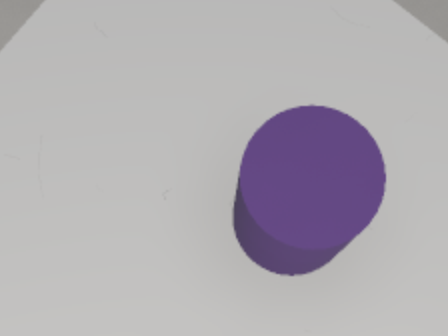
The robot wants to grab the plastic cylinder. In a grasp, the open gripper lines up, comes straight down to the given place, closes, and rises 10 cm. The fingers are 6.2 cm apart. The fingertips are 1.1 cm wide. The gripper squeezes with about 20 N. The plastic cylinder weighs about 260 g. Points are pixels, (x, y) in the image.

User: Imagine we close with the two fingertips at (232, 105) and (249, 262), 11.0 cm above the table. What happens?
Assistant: A finger catches its edge, and pushes it aside.
